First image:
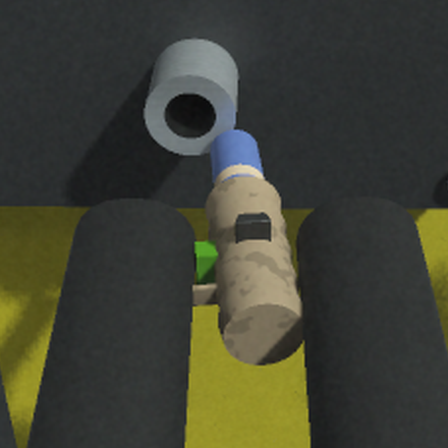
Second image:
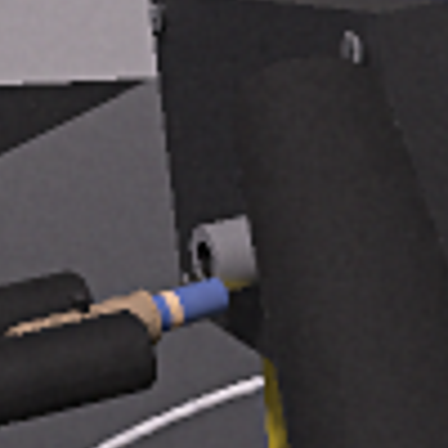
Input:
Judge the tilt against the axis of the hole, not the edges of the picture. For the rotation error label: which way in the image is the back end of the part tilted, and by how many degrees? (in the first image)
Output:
Right, 6.7°

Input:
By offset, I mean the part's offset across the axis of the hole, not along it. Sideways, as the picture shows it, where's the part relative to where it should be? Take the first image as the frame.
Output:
Too far right

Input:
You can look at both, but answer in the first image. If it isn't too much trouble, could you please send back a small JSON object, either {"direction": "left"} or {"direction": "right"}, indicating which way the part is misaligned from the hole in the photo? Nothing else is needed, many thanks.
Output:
{"direction": "right"}

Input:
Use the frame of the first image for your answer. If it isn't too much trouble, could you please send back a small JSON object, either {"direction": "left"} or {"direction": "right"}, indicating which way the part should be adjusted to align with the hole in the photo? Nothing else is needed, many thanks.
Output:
{"direction": "left"}

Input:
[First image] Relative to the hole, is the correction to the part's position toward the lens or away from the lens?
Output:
Toward the lens

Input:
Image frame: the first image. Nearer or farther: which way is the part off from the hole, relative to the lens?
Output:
Farther

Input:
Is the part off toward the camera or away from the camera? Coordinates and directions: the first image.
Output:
away from the camera
